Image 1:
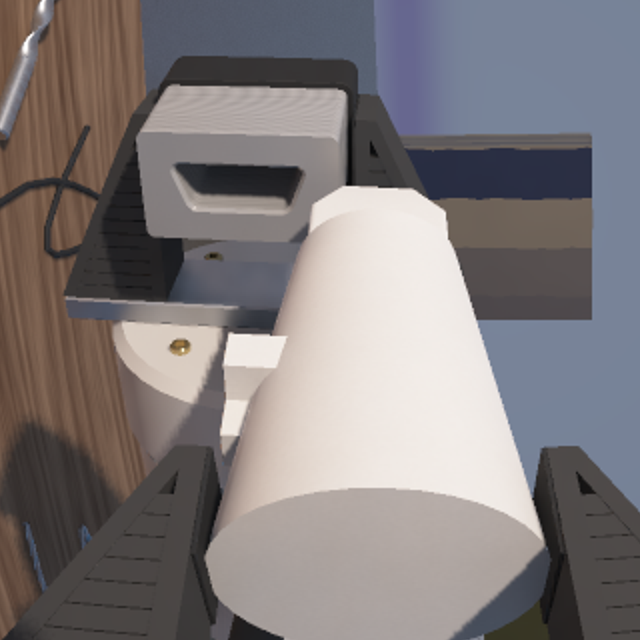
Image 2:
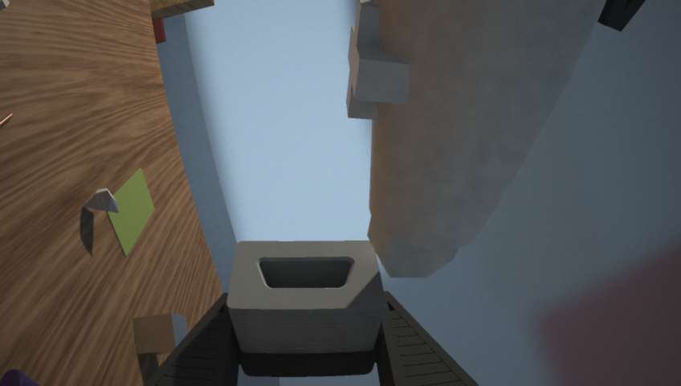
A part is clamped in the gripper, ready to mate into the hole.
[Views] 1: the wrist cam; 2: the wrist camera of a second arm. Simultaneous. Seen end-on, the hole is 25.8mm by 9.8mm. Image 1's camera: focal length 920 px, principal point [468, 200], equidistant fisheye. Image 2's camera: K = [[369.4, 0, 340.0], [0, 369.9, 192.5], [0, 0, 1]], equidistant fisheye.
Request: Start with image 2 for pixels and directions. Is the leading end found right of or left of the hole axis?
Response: Right
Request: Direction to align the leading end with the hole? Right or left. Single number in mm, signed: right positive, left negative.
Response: -27
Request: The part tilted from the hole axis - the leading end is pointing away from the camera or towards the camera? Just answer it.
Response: Away
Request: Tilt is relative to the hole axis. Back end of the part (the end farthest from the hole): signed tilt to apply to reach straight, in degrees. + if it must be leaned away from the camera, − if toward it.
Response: 2°
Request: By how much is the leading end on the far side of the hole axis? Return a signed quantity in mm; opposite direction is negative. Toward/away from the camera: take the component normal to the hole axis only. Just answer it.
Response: 5
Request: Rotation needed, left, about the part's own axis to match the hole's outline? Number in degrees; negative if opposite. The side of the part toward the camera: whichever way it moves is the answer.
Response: -2
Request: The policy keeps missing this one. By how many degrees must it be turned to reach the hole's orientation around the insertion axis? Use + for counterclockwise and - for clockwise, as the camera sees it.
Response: 2°
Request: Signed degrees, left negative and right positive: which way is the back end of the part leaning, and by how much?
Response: +2°
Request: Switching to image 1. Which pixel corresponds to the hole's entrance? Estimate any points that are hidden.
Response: [238, 189]
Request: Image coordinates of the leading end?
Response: [377, 198]
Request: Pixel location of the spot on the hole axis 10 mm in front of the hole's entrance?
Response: [229, 215]
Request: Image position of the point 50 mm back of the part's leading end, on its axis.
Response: [376, 376]
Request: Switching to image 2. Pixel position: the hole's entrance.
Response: [305, 272]
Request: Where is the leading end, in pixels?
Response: [408, 270]
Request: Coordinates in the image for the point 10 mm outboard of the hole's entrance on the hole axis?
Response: [305, 246]
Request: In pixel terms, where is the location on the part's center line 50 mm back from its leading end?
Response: [461, 103]
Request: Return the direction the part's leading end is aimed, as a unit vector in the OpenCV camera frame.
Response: [-0.09, 0.77, 0.63]
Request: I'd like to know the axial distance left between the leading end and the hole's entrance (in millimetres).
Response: 1 mm
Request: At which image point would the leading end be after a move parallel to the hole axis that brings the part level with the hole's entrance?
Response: [407, 271]
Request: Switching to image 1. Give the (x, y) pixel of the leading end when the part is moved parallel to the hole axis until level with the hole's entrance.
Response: [377, 197]
